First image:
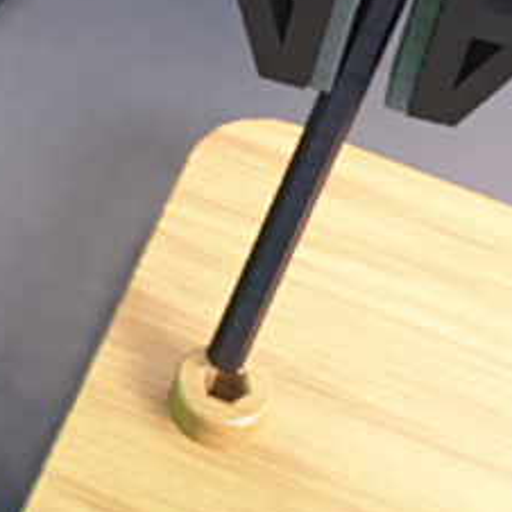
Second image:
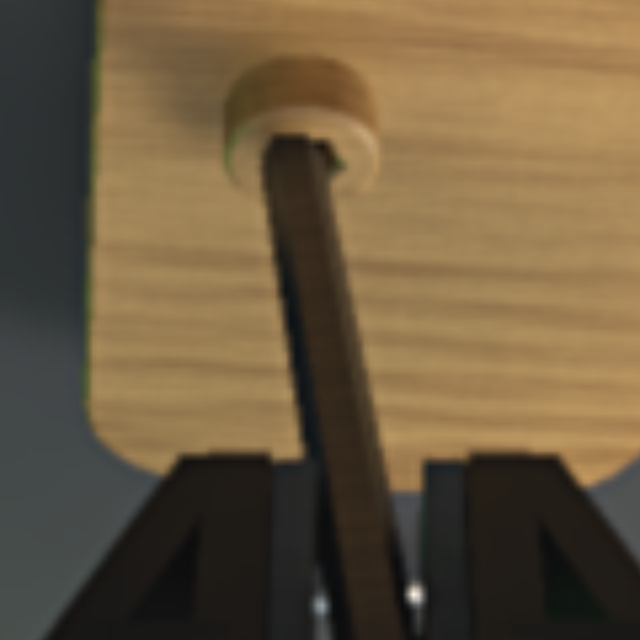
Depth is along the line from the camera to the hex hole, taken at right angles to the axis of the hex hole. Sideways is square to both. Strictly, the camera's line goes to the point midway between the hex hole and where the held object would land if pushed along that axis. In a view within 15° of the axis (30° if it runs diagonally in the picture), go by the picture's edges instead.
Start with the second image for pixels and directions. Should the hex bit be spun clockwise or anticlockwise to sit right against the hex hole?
clockwise

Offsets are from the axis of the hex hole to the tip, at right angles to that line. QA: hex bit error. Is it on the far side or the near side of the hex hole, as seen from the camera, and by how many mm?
Near side, 1.5 mm

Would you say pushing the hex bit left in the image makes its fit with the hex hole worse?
Yes

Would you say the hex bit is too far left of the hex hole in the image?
Yes

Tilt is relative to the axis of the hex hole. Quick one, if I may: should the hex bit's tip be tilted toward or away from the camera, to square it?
Toward

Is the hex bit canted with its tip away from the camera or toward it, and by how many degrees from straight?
Tip away from the camera, 20°

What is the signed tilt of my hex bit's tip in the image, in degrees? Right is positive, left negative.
-5°

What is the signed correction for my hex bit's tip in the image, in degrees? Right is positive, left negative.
5°
